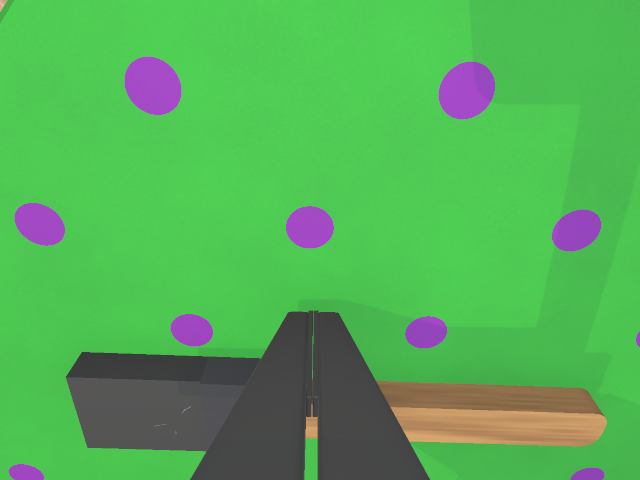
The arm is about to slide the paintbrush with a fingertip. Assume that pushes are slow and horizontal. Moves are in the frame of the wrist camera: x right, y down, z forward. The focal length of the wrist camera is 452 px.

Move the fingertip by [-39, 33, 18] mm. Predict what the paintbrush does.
It slides, and turns counterclockwise by about 10° (seen from above).

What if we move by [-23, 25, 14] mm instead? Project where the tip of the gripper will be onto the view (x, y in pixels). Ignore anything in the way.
[248, 384]
